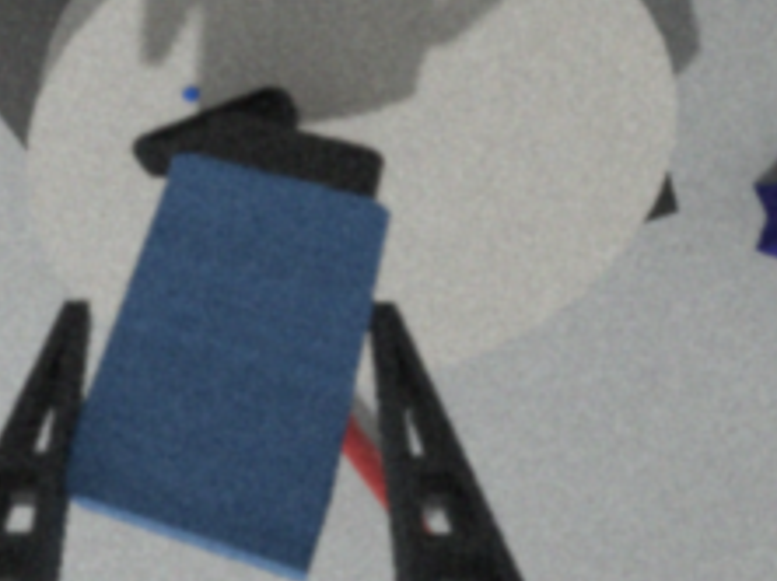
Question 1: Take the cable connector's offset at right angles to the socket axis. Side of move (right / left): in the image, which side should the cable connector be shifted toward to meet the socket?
Left

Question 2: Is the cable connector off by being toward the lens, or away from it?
Toward the lens, 0.8 mm.

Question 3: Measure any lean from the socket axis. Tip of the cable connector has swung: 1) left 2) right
2

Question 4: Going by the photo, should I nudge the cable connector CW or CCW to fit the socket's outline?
Nudge it 25° CCW.

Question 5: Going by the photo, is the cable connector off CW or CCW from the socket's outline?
It's off 25° CW.

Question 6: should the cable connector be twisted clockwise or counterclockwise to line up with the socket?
counterclockwise

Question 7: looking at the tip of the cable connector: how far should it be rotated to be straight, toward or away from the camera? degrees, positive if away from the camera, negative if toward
+20°

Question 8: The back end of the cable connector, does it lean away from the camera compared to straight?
Yes
